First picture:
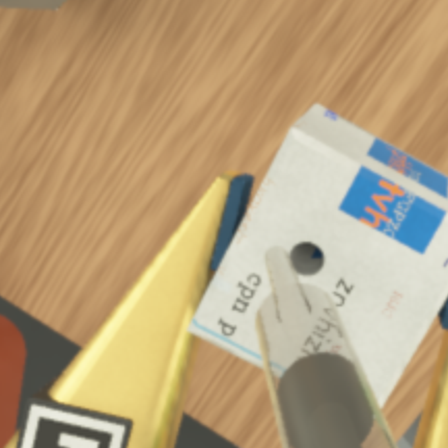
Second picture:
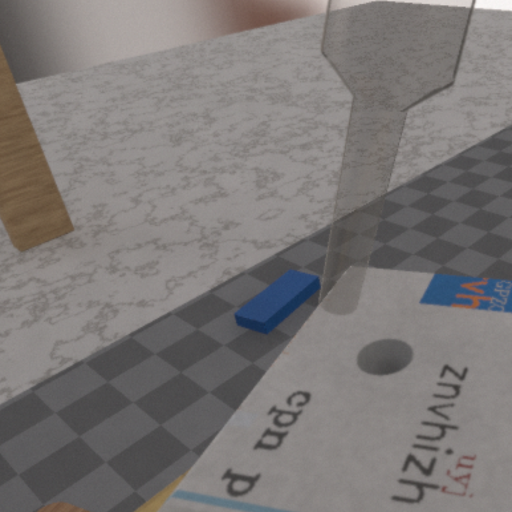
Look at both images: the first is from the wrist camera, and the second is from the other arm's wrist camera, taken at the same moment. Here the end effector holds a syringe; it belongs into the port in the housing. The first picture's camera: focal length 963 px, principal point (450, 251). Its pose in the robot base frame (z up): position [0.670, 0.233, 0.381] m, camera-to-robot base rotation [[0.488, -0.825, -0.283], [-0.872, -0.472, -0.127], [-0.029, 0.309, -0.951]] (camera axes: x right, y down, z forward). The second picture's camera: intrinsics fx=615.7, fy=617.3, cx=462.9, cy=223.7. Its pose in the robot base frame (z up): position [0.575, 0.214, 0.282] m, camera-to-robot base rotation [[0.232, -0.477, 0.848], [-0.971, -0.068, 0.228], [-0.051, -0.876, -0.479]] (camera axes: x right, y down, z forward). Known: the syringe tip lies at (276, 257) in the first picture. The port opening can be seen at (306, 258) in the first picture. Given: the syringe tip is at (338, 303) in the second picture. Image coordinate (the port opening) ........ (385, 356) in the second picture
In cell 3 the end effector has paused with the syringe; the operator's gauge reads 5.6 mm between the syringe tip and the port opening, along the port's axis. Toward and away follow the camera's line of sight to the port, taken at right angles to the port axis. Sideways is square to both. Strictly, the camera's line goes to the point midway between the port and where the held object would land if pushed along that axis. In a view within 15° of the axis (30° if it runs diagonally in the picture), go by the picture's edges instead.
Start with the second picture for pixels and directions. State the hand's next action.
Swing the syringe's tail end 17° left and 4° away from the camera, pivoting on its tip. Shift the syringe 4 mm right and 2 mm towards the camera. Then guide it straight in.
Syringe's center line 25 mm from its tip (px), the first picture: (299, 329)
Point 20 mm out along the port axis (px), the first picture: (283, 302)
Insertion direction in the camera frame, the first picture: [0.01, -0.28, 0.96]
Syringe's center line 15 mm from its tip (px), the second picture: (369, 155)
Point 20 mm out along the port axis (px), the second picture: (360, 158)
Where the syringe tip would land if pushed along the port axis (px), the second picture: (345, 351)
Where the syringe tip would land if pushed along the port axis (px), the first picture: (282, 246)

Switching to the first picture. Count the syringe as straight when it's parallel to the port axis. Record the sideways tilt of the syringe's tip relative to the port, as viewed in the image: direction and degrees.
Left, 17°

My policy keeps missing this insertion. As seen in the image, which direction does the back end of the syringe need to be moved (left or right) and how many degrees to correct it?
Left, 17 degrees
